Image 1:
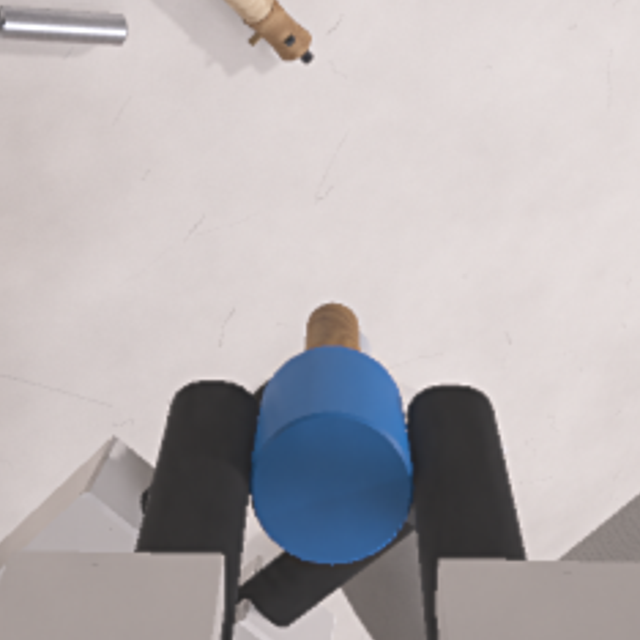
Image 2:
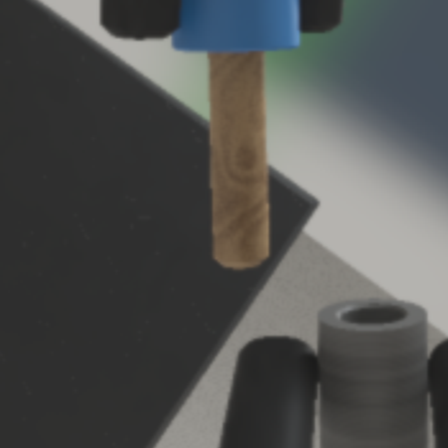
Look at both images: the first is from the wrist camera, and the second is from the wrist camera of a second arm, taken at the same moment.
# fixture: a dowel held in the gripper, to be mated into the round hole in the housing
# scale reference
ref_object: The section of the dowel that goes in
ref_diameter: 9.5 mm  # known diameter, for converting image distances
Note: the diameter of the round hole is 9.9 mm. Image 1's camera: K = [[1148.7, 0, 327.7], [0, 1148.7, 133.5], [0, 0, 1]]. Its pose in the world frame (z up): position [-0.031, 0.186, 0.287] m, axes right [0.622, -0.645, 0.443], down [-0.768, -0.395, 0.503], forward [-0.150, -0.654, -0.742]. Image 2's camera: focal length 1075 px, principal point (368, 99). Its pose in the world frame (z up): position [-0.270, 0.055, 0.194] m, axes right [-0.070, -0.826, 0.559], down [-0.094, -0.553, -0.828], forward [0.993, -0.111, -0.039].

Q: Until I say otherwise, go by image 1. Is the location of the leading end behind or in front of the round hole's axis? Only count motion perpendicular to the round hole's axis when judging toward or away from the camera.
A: In front
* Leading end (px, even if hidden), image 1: (332, 325)
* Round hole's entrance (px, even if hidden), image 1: (338, 482)
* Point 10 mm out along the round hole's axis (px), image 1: (338, 509)
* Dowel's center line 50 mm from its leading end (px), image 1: (331, 452)
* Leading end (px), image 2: (241, 263)
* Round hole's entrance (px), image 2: (372, 313)
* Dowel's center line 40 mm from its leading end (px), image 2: (235, 30)
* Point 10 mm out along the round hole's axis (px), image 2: (371, 248)
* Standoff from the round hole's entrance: 2.4 mm
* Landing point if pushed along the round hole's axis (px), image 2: (242, 276)
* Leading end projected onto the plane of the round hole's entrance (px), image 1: (332, 320)
